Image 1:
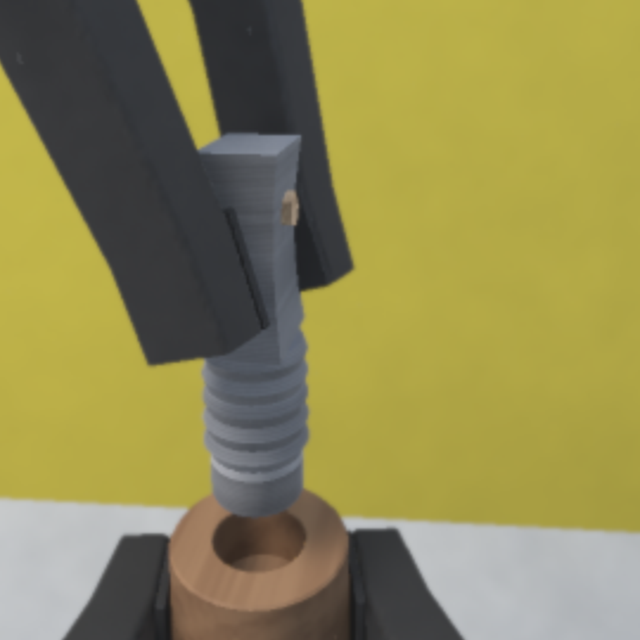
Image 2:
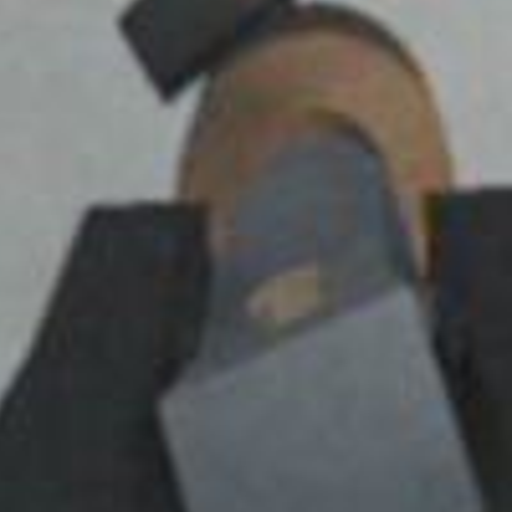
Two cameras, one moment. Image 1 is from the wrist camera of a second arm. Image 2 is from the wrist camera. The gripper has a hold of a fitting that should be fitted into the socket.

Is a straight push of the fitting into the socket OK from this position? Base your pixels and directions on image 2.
Yes. It's lined up and straight, so guide it straight in.
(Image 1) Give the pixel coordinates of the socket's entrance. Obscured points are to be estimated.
(259, 536)
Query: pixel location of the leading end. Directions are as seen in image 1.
(257, 487)
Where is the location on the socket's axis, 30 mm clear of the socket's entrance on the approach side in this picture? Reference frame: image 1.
(254, 364)
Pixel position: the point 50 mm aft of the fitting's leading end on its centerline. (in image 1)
(250, 194)
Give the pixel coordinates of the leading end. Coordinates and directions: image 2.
(316, 216)
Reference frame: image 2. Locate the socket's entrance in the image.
(315, 194)
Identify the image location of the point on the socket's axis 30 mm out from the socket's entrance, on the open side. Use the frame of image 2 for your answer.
(317, 283)
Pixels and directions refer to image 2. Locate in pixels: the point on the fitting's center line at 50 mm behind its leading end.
(319, 408)
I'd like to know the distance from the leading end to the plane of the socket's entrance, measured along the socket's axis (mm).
8.6 mm
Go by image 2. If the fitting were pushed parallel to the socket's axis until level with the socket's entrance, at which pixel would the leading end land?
(315, 194)
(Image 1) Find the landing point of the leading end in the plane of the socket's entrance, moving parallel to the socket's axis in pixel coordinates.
(259, 536)
